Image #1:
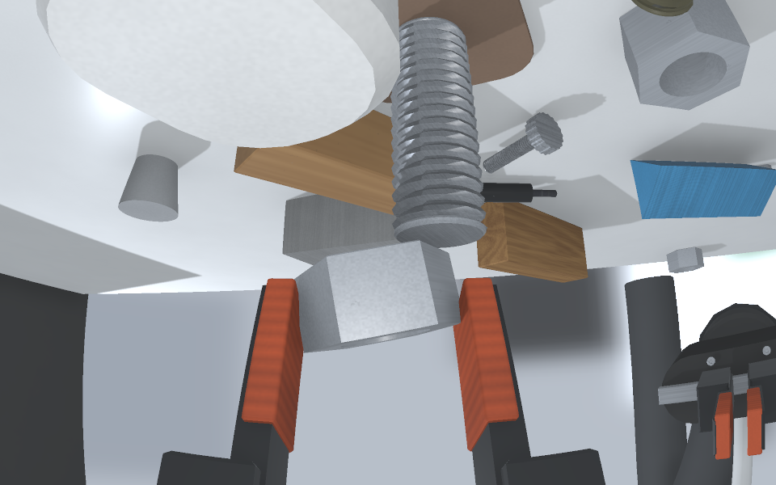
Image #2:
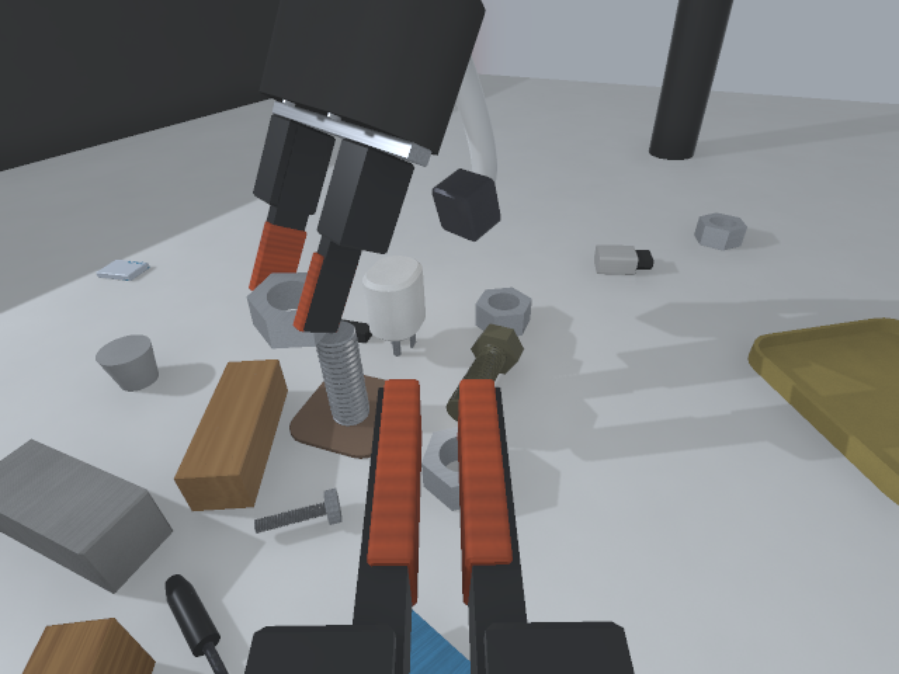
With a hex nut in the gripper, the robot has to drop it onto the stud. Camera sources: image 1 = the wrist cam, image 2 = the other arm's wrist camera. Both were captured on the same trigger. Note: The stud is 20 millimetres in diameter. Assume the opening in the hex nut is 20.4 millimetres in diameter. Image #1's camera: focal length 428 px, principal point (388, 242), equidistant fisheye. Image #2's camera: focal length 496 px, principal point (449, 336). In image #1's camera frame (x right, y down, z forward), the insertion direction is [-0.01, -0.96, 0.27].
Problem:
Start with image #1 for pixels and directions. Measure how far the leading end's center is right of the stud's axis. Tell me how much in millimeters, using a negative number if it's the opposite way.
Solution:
-15
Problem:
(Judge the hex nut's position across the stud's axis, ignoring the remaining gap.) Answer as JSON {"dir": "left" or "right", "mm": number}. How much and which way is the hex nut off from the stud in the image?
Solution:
{"dir": "left", "mm": 15}
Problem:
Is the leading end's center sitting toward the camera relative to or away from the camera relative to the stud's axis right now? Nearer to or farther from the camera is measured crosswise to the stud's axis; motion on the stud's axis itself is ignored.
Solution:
Away
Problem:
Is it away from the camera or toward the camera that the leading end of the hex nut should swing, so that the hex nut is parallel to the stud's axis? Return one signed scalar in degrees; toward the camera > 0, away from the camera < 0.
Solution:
-1
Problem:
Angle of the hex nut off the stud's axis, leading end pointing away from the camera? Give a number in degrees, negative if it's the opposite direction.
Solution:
-1
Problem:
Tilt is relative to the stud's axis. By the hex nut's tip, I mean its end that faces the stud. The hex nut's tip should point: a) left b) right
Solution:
b
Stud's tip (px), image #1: (440, 236)
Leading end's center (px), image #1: (371, 265)
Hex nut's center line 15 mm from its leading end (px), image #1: (383, 329)
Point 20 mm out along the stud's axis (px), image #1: (443, 333)
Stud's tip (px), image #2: (334, 332)
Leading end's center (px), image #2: (295, 323)
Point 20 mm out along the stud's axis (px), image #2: (327, 295)
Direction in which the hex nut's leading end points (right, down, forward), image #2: [-0.10, 0.71, 0.70]
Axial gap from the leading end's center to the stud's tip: 4 mm
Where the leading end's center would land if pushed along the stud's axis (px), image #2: (296, 329)
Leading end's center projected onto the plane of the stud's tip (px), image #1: (371, 250)
